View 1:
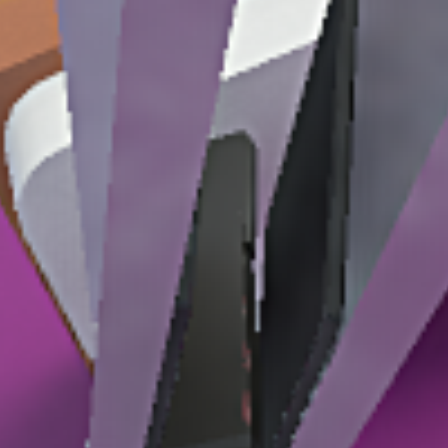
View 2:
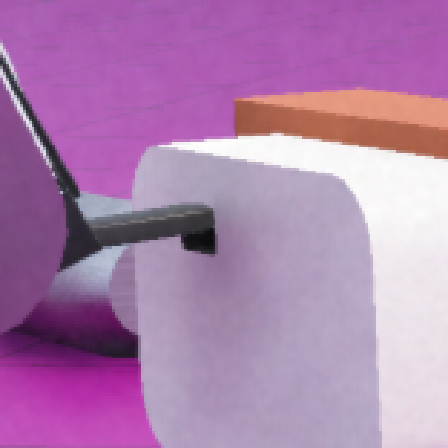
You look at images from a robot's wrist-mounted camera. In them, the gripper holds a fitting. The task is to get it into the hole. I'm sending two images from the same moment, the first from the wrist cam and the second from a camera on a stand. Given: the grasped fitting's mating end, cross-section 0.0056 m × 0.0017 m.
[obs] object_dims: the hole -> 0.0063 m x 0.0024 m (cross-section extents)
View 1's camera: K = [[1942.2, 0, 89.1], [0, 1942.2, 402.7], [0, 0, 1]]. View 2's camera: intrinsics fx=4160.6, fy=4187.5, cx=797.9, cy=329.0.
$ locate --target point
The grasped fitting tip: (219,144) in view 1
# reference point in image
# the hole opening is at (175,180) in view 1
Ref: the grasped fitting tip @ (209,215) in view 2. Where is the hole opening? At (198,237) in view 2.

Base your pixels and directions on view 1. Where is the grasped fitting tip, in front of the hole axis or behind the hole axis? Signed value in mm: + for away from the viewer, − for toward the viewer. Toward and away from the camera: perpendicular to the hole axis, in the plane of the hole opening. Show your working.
View 1: tip at (219,144), hole at (175,180)
View 2: tip at (209,215), hole at (198,237)
Let g be the gap along the axis, d the offset away from view 1's camera, and s the offset to the right in view 1
s ≈ 3.9 mm
In view 1 it looks -1.6 mm out along the axis: 0.56 g + 0.83 d - 0.02 s = -1.6
In view 2 it looks -1.0 mm out along the axis: 0.91 g + 0.09 d - 0.4 s = -1.0
Solving: g = 0.9 mm, d = -2.4 mm
Answer: -2.4
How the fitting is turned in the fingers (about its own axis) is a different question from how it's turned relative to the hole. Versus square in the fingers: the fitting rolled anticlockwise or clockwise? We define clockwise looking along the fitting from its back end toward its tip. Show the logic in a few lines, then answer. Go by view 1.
Across its tip, its midline runs from (191,151) to (247,136)
Square in the fingers, that would run from (189,141) to (249,146)
So it's rolled about 27° anticlockwise
Answer: Anticlockwise
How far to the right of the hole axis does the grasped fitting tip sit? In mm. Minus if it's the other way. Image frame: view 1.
3.9
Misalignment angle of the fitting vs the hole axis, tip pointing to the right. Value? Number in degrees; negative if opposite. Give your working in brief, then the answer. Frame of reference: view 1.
Tip at (219,144)
20 mm back along its center line: (211,342)
If it were straight, that would be at (274,301)
The difference has a component of 72.9 px to the left
At about 15.11 px/mm, that's 72.9 / 15.11 = 4.8 mm
Its back end leans asin(4.8 / 20) = 14° that way, so its tip points to the right
Answer: 14
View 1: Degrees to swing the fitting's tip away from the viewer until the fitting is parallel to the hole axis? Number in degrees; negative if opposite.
6
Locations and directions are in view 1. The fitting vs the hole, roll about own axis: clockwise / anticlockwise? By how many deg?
1 deg anticlockwise
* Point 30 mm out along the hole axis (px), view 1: (254,434)
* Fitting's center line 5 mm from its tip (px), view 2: (142,225)
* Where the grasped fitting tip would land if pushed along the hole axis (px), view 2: (220,214)
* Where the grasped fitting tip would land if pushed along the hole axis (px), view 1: (216,137)
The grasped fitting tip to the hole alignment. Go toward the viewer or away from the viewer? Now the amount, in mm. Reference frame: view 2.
4.3 mm away
